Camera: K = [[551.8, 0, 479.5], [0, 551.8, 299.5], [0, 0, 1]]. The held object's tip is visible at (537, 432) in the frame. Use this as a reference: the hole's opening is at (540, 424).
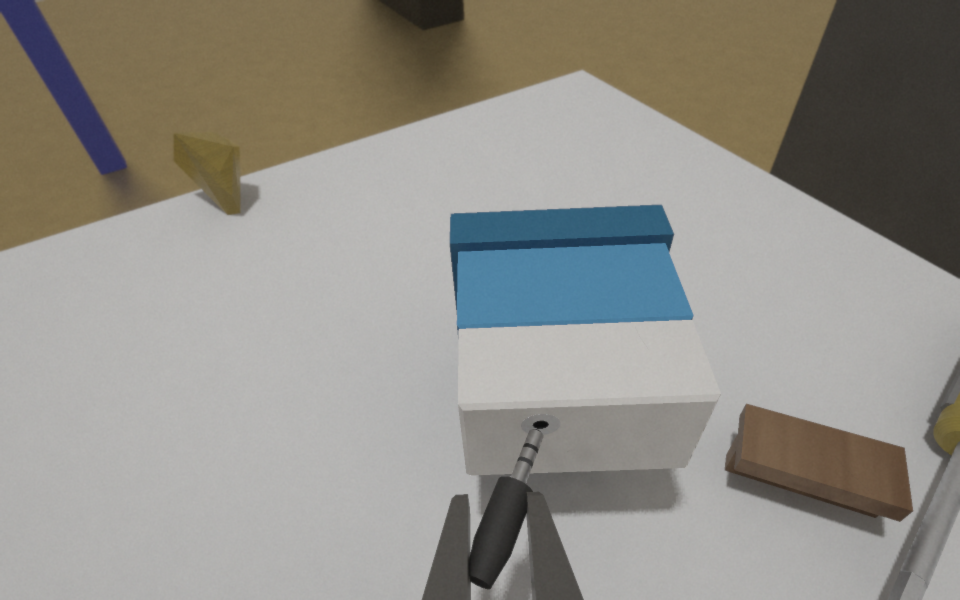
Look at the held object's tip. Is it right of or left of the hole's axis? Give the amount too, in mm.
left, 1 mm
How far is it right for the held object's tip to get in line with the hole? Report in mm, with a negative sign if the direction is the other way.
1
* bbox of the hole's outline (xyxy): [532, 420, 548, 429]
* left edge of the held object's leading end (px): (532, 430)
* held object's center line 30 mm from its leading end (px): (486, 560)
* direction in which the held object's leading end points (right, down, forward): [0.39, -0.68, 0.62]
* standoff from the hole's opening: 2 mm
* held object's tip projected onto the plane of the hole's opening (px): (536, 424)
